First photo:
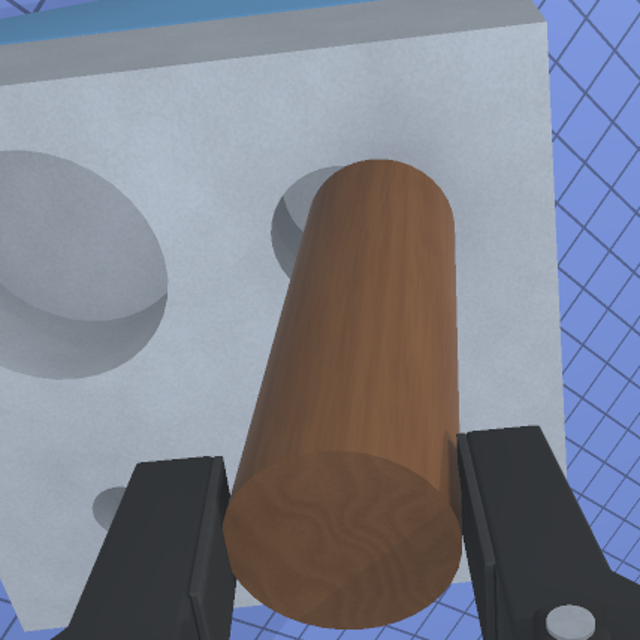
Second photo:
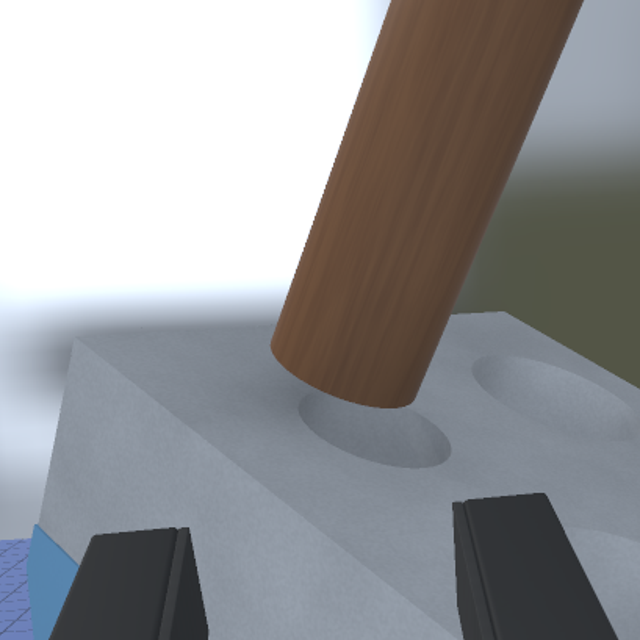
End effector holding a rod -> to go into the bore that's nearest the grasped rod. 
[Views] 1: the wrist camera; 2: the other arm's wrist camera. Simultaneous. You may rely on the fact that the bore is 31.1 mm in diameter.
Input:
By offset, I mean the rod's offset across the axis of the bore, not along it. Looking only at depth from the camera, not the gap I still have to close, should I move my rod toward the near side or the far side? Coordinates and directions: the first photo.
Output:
Toward the far side.
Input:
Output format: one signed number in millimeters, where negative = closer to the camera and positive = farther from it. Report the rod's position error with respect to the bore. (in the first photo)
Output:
-5.8
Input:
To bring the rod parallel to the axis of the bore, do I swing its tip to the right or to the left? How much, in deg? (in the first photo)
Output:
Left, 2.7°
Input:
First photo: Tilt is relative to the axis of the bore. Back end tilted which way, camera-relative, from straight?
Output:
Away from the camera.
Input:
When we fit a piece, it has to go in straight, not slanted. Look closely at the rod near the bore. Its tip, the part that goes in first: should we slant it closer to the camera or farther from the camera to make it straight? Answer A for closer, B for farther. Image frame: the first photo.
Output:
B
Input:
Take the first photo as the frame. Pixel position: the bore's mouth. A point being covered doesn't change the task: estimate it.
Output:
(345, 237)
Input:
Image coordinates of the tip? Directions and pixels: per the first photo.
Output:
(381, 229)
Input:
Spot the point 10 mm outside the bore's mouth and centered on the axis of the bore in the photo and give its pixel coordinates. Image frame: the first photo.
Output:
(343, 256)
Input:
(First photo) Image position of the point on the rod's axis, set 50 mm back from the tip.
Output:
(365, 360)
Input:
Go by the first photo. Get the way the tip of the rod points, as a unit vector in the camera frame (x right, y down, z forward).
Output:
[0.00, -0.56, 0.83]
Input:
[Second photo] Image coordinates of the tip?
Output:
(344, 368)
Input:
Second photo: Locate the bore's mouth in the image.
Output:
(375, 427)
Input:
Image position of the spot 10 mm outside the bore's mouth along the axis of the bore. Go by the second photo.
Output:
(390, 381)
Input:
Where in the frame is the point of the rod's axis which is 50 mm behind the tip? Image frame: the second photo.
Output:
(441, 117)
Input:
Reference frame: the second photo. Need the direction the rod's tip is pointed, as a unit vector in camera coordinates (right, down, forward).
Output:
[-0.37, 0.83, 0.41]
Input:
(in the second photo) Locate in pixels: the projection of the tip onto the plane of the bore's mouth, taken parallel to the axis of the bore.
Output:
(331, 409)
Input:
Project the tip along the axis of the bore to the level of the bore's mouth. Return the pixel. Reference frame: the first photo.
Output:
(381, 213)
